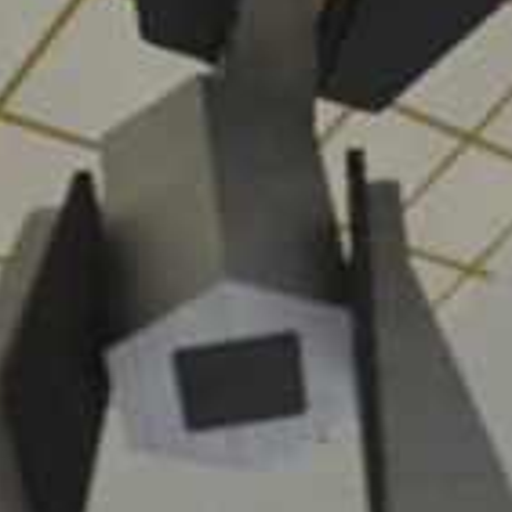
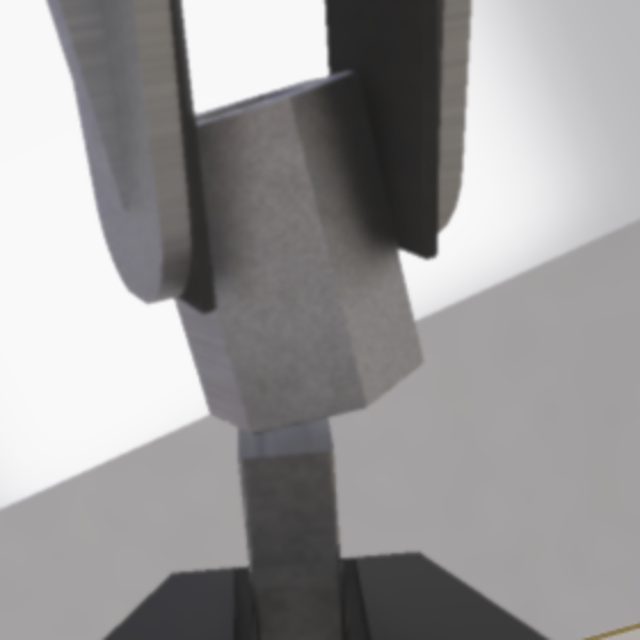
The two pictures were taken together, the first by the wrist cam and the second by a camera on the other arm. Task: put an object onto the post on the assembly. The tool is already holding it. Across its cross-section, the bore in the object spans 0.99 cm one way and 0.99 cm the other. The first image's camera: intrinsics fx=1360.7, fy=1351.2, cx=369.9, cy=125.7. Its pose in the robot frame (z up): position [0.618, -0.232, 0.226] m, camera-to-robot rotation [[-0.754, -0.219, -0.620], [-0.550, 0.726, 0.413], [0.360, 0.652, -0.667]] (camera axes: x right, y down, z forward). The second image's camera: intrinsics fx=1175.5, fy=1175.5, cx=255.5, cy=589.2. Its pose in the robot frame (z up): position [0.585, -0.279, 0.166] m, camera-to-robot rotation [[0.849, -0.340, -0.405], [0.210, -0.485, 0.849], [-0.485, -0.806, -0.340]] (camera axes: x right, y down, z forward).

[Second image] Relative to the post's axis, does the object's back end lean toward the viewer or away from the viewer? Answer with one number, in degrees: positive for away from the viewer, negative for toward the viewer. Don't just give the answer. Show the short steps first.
If it were straight, the object would be seen about 71° from end-on
It's seen about 74° from end-on
Its back end leans 74 - 71 = 3° away from the viewer, so its leading end points toward the viewer
Answer: 3
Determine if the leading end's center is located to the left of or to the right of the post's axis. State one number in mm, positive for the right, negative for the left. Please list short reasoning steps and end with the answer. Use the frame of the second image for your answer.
Leading end at (315, 391), post at (284, 436)
Gap along the axis ≈ 4.3 mm
Pushed straight on, it lands at (318, 431)
Its miss has a component of 34.2 px to the right
Scale that way ≈ 9.87 px/mm
Offset = 34.2 / 9.87 = 3.5 mm
Answer: 3.5
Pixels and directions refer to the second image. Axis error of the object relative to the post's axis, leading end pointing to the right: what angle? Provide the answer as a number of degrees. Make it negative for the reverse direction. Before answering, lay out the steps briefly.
Leading end at (315, 391)
20 mm back along its center line: (260, 189)
If it were straight, that would be at (300, 183)
The difference has a component of 40.3 px to the left
At about 10.84 px/mm, that's 40.3 / 10.84 = 3.7 mm
Its back end leans asin(3.7 / 20) = 11° that way, so its leading end points to the right
Answer: 11
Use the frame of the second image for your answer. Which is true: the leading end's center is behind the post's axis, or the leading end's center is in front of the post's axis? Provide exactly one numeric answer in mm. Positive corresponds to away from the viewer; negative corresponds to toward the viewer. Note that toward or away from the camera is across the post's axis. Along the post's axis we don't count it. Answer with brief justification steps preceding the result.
The second image: leading end at (315, 391), post at (284, 436)
The first image: leading end at (213, 166), post at (253, 147)
Let g be the gap along the axis, d the offset away from the second image's camera, and s the offset to the right in the second image
s ≈ 3.5 mm
In the second image it looks 4.2 mm out along the axis: 0.93 g + 0.36 d - 0.01 s = 4.2
In the first image it looks 2.2 mm out along the axis: 0.52 g + 0.83 d - 0.2 s = 2.2
Solving: g = 4.2 mm, d = 0.8 mm
Answer: 0.8
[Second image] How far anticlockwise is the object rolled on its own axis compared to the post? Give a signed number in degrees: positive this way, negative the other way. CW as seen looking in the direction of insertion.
24
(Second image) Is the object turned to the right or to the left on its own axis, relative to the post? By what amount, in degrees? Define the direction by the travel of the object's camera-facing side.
right, 24 degrees
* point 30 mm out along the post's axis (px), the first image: (231, 347)
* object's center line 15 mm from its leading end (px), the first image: (227, 274)
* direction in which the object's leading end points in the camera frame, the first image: [-0.17, -0.59, 0.79]
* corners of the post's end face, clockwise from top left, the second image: (237, 424), (328, 416), (334, 450), (237, 458)
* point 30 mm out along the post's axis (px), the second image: (257, 121)
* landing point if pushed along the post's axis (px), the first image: (216, 143)
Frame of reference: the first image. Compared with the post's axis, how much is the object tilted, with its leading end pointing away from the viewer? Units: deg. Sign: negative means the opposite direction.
-5
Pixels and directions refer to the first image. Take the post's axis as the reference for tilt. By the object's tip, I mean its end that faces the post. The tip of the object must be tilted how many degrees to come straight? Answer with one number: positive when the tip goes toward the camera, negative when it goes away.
-5°
